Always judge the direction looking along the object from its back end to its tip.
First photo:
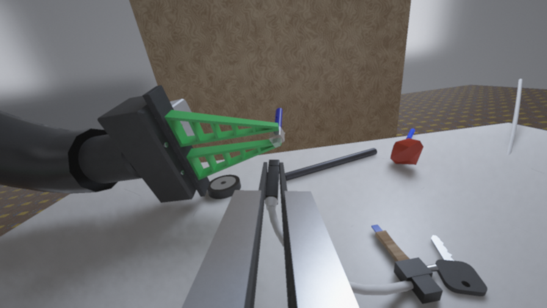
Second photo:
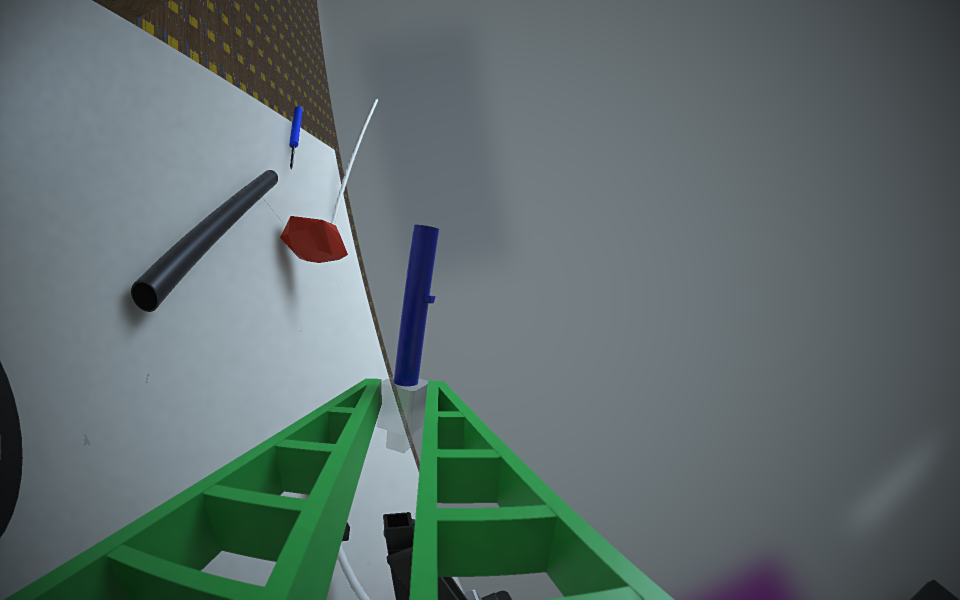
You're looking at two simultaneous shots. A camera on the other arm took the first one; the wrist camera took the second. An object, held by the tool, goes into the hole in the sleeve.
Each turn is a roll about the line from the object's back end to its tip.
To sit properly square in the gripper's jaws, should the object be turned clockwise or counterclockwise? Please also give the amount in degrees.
Counterclockwise, 21°
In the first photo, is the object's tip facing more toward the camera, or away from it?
Toward
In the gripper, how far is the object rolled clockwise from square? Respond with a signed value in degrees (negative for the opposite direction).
21
